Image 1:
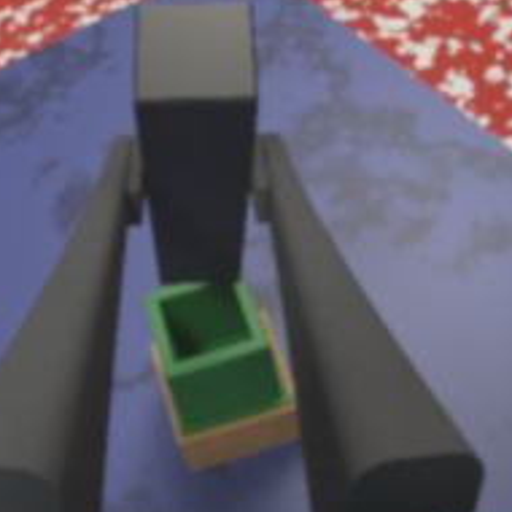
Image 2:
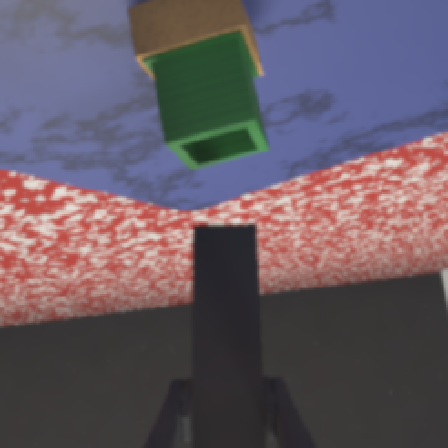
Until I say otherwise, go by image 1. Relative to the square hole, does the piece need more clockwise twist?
No.
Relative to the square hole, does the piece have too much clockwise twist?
Yes.
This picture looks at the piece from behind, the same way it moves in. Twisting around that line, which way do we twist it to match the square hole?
Counterclockwise.
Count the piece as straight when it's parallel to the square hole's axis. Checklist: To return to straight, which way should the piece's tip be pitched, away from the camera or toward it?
The tip should be pitched 18.4° toward the camera.
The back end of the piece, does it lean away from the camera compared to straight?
No
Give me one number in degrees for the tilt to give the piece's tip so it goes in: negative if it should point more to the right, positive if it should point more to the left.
-5.3°
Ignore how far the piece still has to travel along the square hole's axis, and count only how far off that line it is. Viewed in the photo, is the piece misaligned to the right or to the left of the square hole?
Right
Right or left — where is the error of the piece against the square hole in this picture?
Right
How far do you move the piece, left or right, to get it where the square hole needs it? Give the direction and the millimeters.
3.9 mm left
